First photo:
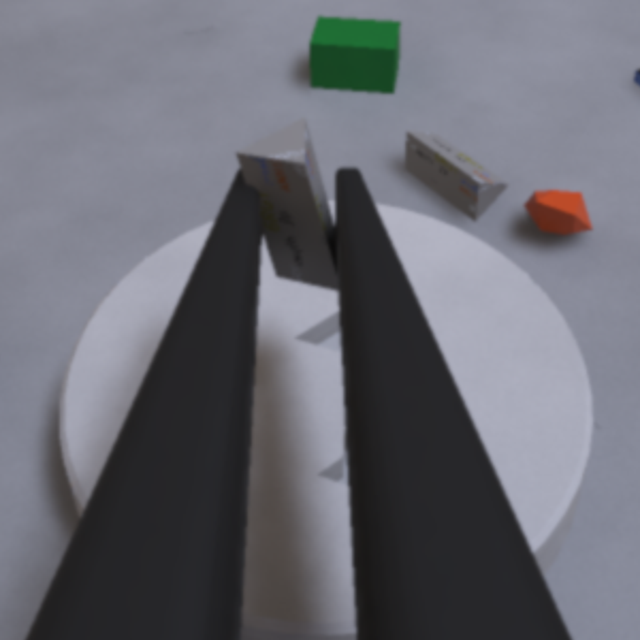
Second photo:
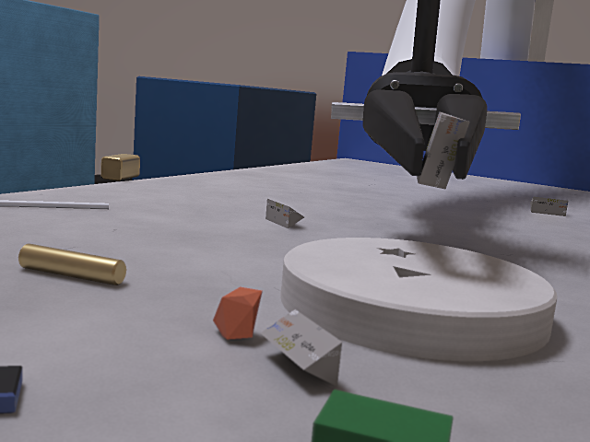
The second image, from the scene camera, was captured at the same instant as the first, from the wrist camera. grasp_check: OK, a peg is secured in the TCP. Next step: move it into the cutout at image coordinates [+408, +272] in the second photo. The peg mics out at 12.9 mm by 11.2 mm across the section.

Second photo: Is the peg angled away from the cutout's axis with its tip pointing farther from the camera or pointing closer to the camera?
farther
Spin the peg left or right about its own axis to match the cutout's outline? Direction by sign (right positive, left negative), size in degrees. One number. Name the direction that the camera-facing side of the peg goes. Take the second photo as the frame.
7
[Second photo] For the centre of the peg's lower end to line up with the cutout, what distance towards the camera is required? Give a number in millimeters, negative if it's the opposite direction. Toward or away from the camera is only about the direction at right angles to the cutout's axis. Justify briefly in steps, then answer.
The second photo: tip at [426, 183], cutout at [408, 272]
The first photo: tip at [318, 269], cutout at [339, 332]
Let g be the gap along the axis, d the offset away from the second photo's camera, and s the offset to the right in the second photo
s ≈ 2.6 mm
In the second photo it looks 34.7 mm out along the axis: 0.97 g + 0.25 d = 34.7
In the first photo it looks 10.5 mm out along the axis: 0.67 g - 0.74 d + 0.04 s = 10.5
Solving: g = 31.9 mm, d = 14.9 mm
Answer: 14.9
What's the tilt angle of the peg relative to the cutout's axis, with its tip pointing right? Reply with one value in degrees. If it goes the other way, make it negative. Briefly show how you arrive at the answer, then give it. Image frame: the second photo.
Tip at [426, 183]
20 mm back along its center line: [444, 133]
If it were straight, that would be at [433, 131]
The difference has a component of 10.9 px right
At about 2.72 px/mm, that's 10.9 / 2.72 = 4.0 mm
Its tail end leans asin(4.0 / 20) = 12° that way, so its tip points left
Answer: -12
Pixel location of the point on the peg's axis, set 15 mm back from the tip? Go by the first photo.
[298, 201]
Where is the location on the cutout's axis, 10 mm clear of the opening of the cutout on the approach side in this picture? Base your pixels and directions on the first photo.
[338, 297]
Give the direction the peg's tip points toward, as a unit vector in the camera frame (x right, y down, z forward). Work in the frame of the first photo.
[0.23, 0.82, 0.52]
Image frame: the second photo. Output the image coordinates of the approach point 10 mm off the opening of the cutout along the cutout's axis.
[411, 246]
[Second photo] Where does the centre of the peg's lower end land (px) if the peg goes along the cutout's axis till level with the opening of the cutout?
[416, 264]
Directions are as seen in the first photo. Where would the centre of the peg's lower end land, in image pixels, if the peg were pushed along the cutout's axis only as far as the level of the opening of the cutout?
[322, 391]
